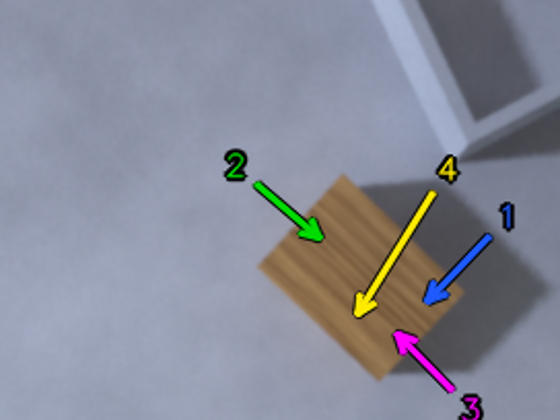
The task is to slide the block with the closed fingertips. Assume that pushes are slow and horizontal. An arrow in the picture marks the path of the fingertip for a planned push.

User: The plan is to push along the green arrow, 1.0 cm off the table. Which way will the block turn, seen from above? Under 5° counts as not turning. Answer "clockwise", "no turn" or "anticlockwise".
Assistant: no turn
